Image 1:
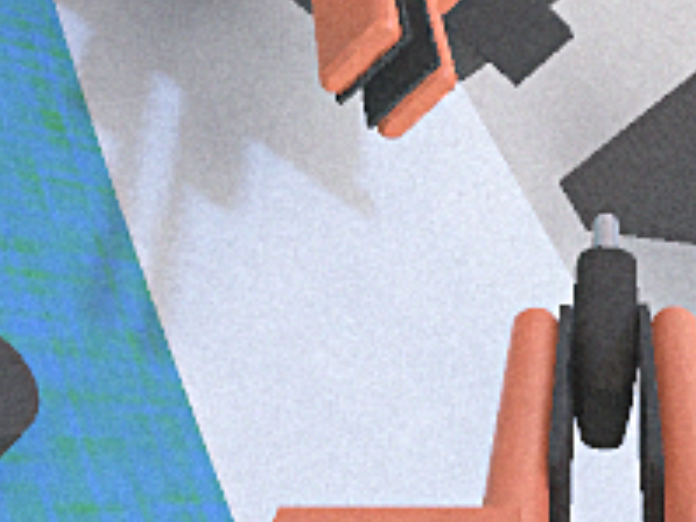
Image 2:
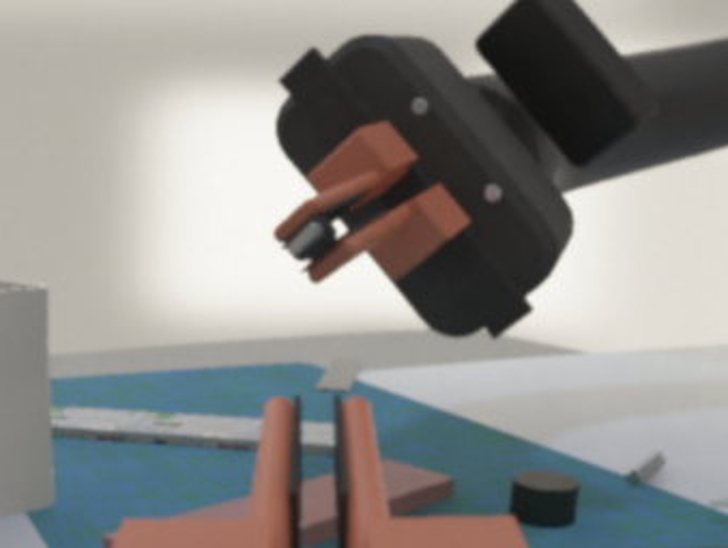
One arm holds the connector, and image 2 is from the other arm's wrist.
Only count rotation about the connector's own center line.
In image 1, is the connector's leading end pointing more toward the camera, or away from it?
away
